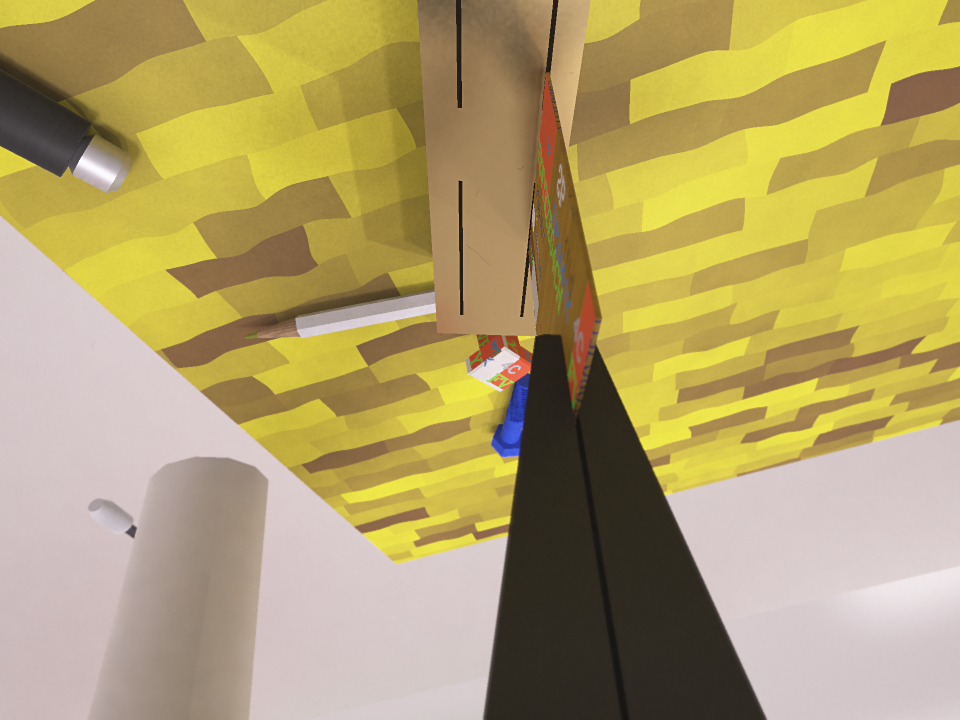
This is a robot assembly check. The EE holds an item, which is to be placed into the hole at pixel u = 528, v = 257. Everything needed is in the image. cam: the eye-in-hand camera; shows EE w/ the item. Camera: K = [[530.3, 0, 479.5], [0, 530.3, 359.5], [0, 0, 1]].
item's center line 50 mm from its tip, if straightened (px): [547, 293]
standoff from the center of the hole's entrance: 3.5 mm

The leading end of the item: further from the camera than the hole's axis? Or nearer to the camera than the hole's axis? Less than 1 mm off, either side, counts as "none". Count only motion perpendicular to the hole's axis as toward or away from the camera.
nearer

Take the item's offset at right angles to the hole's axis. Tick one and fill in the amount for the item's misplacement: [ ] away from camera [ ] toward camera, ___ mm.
Toward camera, 31.6 mm
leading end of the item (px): [537, 174]
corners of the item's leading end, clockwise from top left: [545, 78], [548, 78], [531, 249], [528, 249]

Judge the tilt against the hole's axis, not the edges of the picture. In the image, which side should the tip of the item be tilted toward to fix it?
Right

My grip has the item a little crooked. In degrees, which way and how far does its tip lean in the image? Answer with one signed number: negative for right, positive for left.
2°
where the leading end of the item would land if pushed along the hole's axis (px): [537, 168]
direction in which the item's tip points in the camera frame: [0.00, -0.75, 0.66]

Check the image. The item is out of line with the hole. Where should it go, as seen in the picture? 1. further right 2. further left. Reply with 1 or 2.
2

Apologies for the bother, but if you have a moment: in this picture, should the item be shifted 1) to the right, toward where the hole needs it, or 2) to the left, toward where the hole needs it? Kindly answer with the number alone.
2
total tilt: 2 degrees
